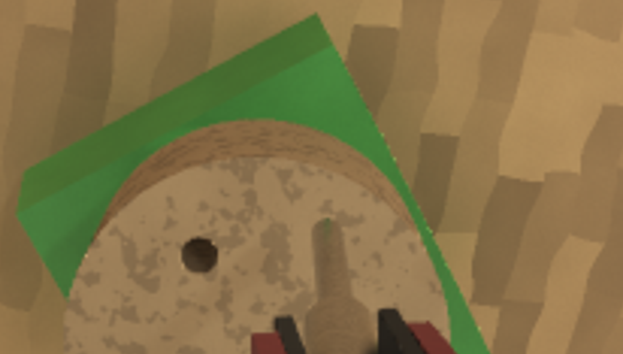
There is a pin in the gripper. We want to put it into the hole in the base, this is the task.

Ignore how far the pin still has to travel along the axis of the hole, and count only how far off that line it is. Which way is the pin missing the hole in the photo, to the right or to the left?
It's missing it to the right.
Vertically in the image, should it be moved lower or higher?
Lower
